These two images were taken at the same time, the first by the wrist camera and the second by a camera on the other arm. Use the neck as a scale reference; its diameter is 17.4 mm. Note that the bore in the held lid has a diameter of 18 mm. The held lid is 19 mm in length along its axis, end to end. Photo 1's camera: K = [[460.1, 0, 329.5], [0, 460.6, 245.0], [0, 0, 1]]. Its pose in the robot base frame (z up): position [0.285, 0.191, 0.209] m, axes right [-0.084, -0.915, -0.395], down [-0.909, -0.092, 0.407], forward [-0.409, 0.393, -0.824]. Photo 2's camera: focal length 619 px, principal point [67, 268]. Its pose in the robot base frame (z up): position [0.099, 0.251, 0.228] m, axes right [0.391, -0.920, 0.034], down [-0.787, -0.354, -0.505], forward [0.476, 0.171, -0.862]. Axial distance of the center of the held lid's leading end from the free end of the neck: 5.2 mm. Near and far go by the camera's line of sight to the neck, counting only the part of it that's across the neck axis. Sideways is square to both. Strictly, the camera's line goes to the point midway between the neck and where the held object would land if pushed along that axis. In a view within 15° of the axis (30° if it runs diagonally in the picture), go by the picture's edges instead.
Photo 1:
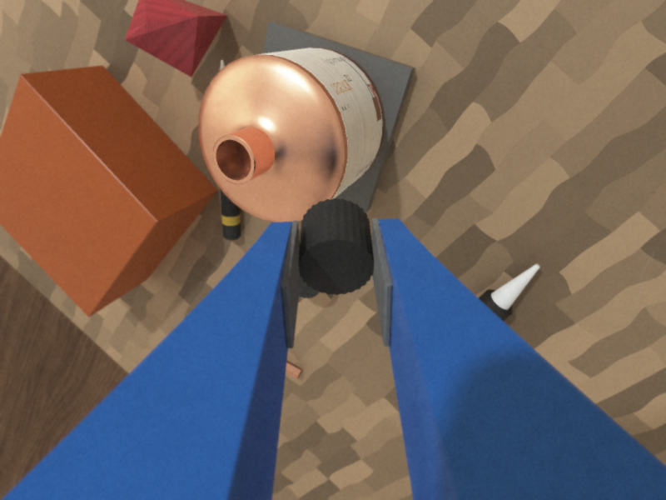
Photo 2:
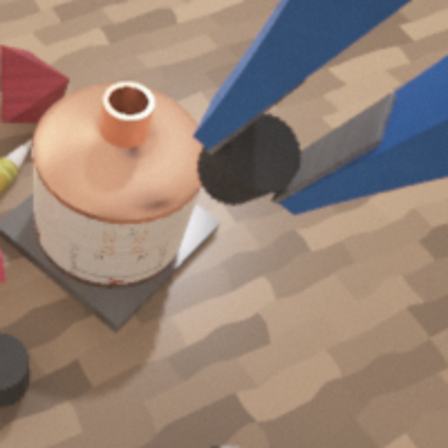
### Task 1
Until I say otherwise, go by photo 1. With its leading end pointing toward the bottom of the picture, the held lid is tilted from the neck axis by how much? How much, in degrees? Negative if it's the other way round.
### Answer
-26
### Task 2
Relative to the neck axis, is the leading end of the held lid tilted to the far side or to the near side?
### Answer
Far side
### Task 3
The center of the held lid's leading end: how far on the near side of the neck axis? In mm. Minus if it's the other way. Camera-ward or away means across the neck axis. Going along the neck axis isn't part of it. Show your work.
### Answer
Photo 1: leading end at [335, 226], neck at [233, 160]
Photo 2: leading end at [229, 169], neck at [128, 100]
Let g be the gap along the axis, d the offset away from photo 1's camera, and s the offset downward in photo 1
s ≈ 36.5 mm
In photo 1 it looks -20.1 mm out along the axis: 0.62 g + 0.77 d - 0.14 s = -20.1
In photo 2 it looks -15.6 mm out along the axis: 0.72 g - 0.2 d - 0.66 s = -15.6
Solving: g = 5.2 mm, d = -23.7 mm
Answer: 23.7
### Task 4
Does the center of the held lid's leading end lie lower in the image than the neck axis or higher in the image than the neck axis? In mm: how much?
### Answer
Lower, 36.5 mm
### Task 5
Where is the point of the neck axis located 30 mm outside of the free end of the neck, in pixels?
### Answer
[174, 186]
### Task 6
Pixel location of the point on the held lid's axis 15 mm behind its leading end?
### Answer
[336, 258]
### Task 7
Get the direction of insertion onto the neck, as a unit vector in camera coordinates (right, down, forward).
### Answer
[0.40, -0.41, 0.82]
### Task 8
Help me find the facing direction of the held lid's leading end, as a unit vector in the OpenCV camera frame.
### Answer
[-0.01, -0.65, 0.76]
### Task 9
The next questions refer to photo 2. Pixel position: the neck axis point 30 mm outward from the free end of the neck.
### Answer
[141, 24]
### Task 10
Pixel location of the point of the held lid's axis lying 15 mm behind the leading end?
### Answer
[257, 156]
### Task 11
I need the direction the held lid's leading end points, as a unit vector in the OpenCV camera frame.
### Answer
[-0.25, 0.09, 0.96]
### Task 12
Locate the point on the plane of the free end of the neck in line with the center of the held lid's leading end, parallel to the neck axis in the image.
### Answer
[225, 180]
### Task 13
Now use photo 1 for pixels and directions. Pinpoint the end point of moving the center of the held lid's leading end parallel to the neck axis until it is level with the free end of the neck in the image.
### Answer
[341, 220]
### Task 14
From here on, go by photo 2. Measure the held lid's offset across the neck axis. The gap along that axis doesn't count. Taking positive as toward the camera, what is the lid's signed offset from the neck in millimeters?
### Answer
+23.9 mm
